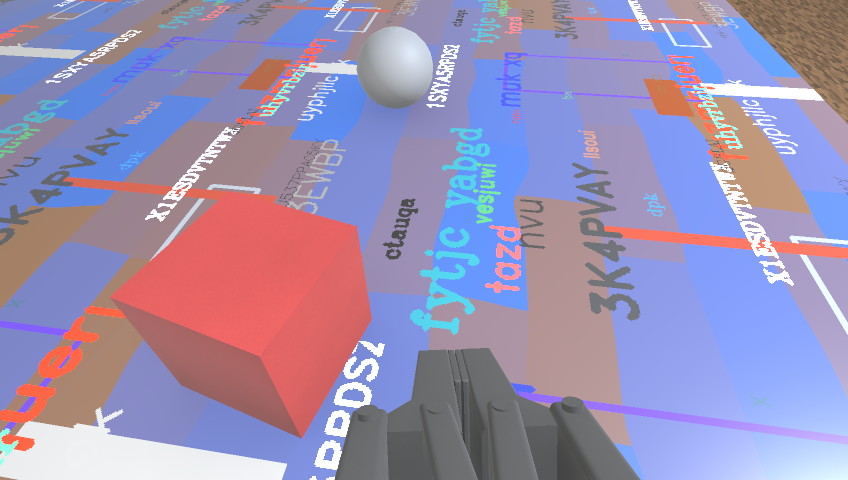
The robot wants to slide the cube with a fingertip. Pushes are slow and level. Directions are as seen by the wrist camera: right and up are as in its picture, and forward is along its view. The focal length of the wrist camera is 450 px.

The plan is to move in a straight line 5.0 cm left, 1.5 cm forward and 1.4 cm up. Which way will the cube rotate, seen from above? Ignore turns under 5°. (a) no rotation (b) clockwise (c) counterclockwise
a

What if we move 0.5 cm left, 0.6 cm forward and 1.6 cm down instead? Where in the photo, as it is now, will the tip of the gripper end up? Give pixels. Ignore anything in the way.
(436, 426)
